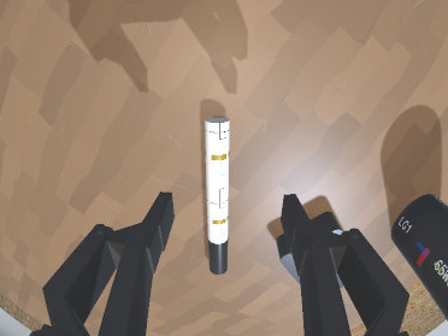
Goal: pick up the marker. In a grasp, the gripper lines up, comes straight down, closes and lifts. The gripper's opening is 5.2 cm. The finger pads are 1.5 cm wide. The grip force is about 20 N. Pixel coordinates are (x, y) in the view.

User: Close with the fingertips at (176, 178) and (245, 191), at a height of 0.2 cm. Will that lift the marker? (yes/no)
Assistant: yes
